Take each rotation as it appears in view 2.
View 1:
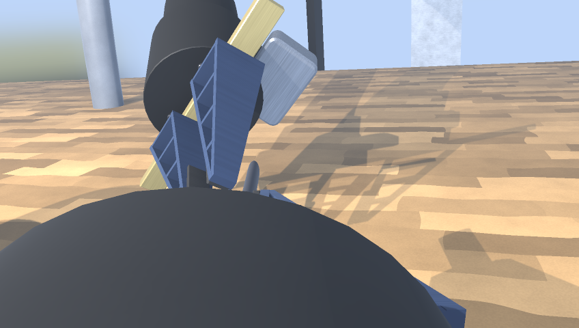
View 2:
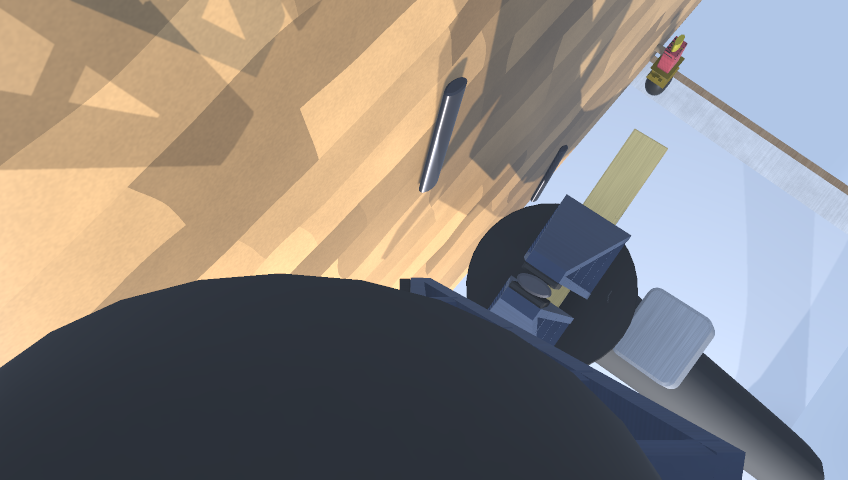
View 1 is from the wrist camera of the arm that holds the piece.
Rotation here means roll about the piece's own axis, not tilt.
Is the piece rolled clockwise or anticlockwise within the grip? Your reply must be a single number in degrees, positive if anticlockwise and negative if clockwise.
3.9
